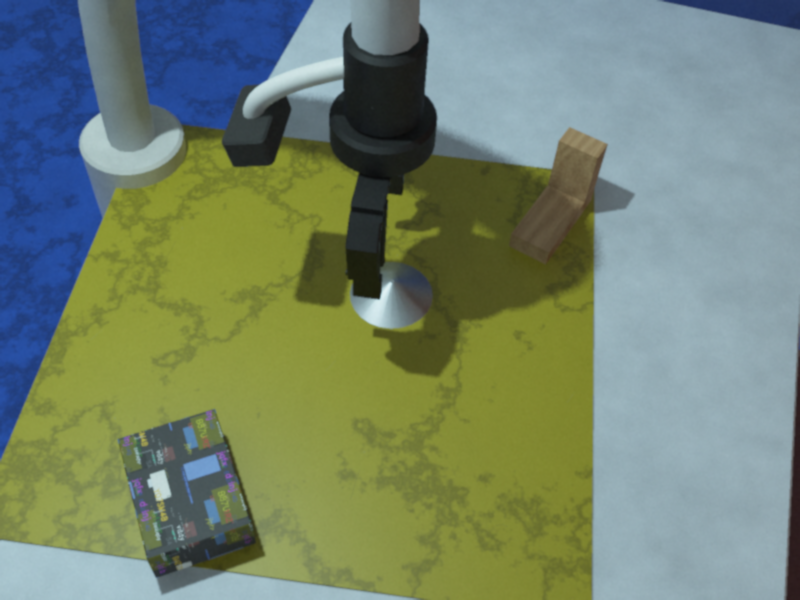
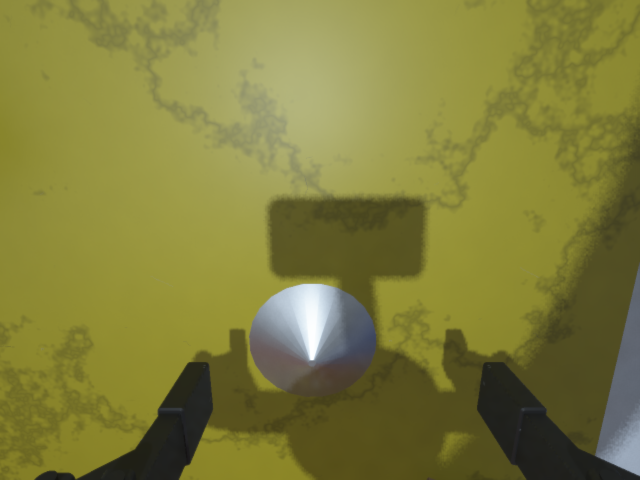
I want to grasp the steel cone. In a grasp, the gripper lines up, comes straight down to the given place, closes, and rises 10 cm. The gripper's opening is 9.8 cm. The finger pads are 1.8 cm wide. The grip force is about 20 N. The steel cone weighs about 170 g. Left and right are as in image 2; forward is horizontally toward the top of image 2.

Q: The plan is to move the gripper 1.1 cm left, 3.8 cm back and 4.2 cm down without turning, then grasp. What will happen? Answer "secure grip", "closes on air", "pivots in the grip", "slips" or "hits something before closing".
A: slips
